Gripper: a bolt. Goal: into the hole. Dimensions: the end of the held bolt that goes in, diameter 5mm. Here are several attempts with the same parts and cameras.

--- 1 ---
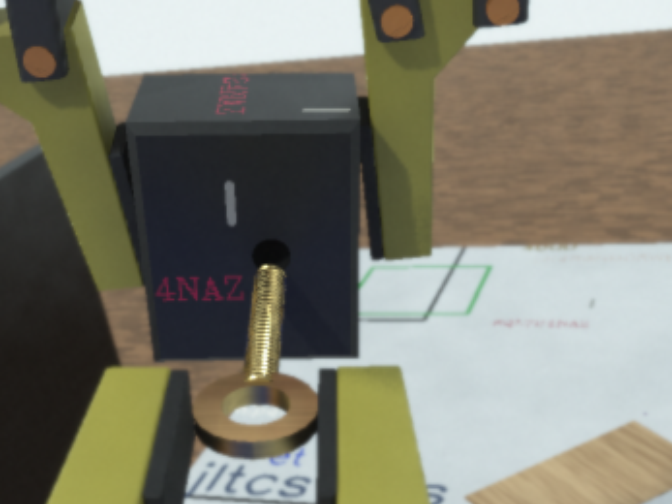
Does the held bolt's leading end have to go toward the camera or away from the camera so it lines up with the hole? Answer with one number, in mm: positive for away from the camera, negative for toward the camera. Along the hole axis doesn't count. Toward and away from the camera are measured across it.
-3.2

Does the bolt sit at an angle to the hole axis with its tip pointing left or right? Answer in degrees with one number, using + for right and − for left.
1

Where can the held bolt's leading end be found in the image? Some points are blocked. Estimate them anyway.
(270, 277)

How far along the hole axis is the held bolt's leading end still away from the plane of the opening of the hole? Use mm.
0.9 mm

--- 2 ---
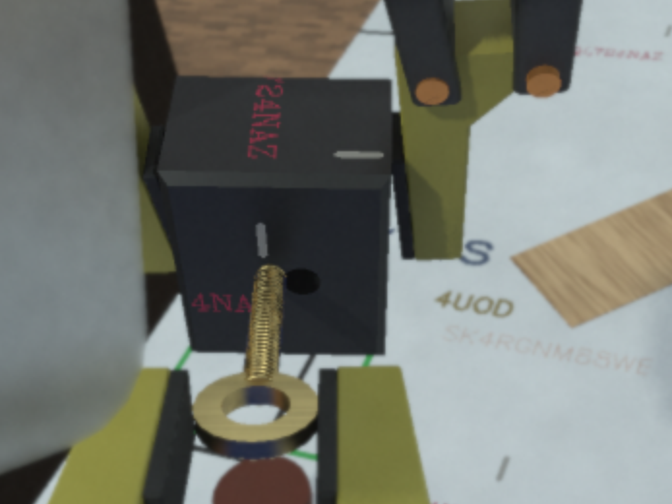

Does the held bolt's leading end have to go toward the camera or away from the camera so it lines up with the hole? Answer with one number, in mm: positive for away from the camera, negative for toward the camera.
2.8

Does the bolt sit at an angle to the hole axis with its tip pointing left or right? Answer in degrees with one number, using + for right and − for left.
0

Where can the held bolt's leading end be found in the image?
(270, 277)

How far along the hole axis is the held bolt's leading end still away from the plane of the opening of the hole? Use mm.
2.5 mm

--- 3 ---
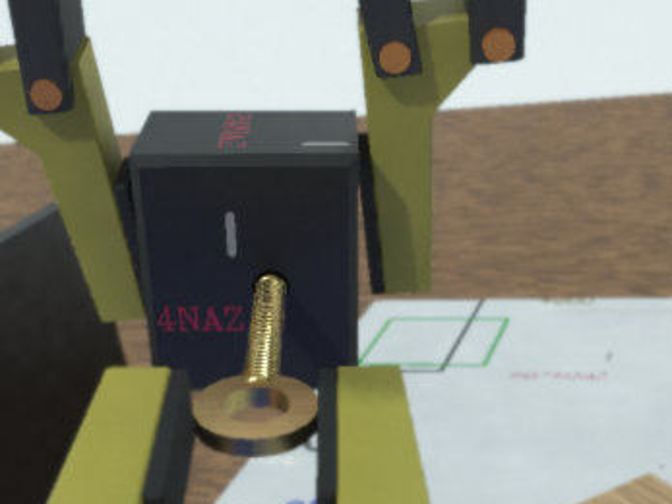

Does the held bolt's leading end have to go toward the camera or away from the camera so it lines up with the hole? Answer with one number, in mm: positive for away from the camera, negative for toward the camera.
-0.2

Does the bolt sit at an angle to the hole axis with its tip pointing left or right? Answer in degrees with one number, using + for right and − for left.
0

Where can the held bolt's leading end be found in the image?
(271, 289)

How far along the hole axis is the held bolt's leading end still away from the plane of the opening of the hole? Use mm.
0.2 mm

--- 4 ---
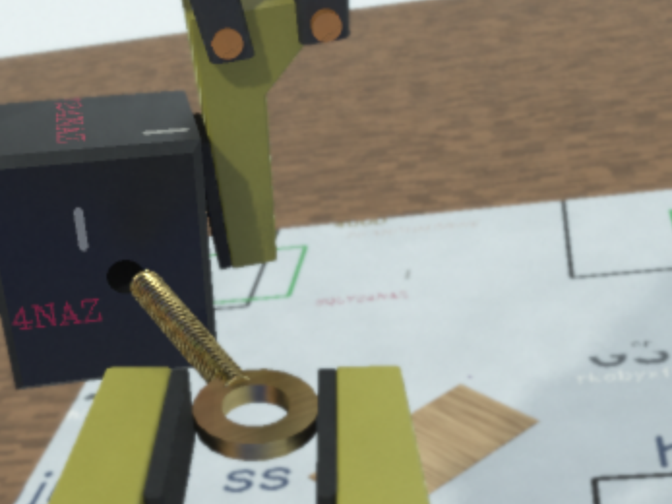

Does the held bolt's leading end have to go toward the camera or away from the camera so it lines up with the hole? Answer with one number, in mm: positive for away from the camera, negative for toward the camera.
3.1

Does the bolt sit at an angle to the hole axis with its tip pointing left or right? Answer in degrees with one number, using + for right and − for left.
-17

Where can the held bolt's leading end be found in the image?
(144, 284)

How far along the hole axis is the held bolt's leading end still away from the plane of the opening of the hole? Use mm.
9.1 mm

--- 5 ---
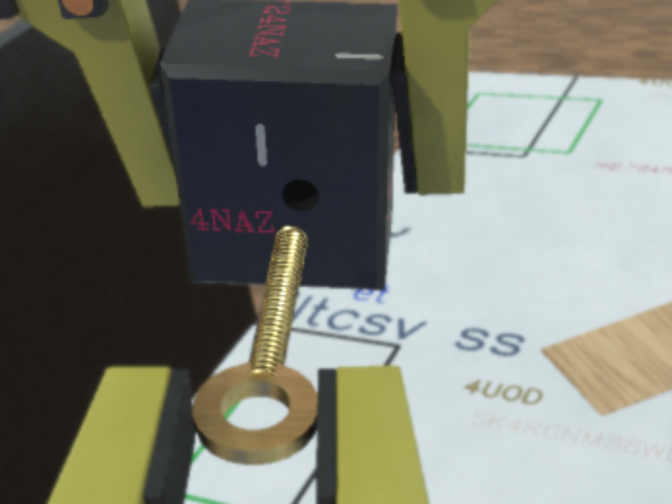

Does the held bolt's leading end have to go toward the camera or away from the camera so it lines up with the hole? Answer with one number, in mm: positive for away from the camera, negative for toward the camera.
-0.1

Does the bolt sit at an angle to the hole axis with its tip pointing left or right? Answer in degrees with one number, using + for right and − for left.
0

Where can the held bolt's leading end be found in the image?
(292, 238)

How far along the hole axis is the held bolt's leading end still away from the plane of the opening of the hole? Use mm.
11.6 mm

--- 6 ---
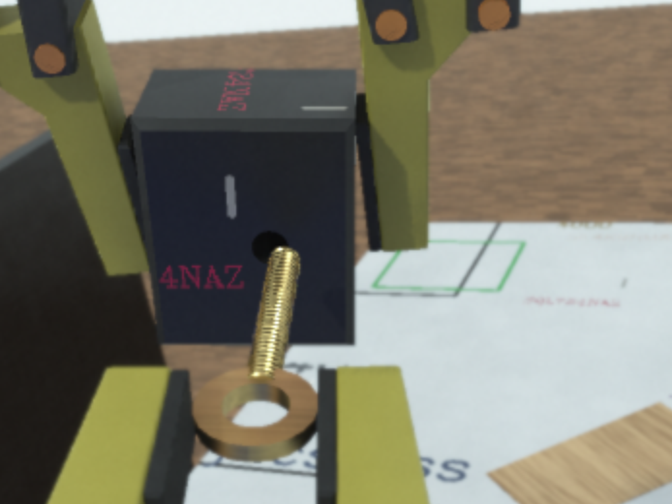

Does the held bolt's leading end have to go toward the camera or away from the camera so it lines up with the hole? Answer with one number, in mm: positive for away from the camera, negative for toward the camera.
2.6

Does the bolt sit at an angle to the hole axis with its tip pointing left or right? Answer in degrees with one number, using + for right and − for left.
2

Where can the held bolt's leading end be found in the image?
(285, 259)

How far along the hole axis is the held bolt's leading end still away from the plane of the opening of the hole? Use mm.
8.1 mm
